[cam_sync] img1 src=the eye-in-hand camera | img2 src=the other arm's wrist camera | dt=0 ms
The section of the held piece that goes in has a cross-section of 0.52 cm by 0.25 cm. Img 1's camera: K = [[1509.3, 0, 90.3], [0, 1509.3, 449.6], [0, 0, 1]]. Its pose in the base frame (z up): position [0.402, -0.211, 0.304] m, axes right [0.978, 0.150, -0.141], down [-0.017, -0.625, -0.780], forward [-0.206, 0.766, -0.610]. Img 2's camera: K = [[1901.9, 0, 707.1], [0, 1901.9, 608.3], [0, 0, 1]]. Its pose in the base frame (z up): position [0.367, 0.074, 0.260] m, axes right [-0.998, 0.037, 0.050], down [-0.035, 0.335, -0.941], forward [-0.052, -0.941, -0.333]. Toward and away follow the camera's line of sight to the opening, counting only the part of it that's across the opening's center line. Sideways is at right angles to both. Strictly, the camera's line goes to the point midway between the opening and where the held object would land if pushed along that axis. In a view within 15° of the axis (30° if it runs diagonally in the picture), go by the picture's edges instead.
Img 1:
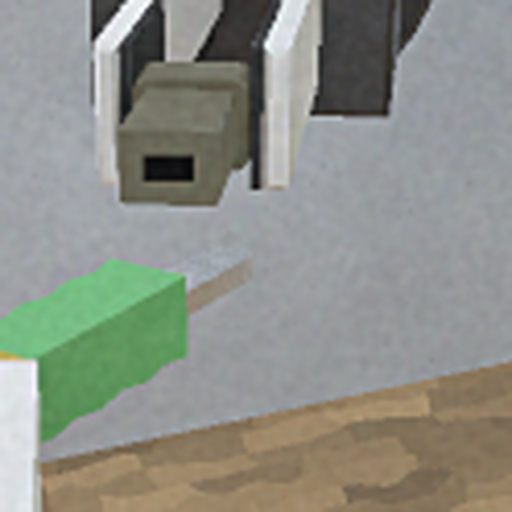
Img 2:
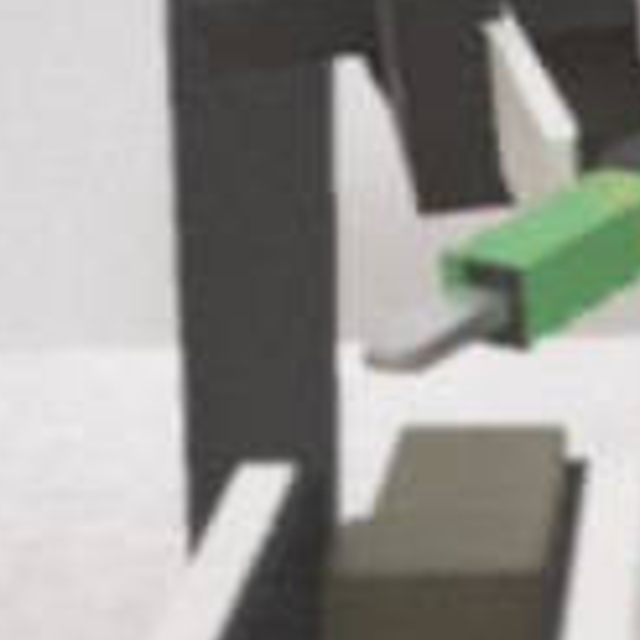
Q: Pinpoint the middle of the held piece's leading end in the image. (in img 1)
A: [243, 254]
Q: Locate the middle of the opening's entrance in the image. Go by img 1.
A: [168, 168]
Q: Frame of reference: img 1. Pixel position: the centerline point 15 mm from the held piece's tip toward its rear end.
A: [153, 305]
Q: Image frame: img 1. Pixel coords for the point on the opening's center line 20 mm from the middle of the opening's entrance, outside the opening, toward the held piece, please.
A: [137, 230]
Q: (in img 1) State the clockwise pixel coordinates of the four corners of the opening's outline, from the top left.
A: [142, 154], [194, 155], [194, 182], [143, 181]
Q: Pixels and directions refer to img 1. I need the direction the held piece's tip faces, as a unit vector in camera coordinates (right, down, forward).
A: [0.63, -0.40, 0.67]
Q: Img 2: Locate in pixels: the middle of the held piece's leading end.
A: [378, 363]
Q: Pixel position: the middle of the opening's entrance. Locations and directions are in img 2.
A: [486, 482]
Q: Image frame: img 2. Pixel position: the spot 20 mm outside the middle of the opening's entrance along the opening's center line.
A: [513, 373]
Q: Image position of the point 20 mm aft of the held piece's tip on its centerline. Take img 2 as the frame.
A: [510, 287]
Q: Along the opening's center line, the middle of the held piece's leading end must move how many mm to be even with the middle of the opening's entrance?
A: 24.0 mm
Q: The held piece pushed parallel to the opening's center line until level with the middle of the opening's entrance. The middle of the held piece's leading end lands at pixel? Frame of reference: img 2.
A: [324, 491]
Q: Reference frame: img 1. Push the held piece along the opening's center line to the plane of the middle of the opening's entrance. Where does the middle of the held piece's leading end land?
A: [268, 176]
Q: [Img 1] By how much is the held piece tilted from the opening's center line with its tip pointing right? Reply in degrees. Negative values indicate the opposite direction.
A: 25
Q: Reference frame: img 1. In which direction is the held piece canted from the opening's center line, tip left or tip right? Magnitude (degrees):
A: 25° right
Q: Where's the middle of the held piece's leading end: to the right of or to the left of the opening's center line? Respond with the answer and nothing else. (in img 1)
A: right
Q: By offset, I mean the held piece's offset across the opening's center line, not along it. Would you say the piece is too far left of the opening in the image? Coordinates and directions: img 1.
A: No
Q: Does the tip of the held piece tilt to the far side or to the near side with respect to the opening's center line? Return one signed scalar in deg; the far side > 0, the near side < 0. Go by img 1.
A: -11
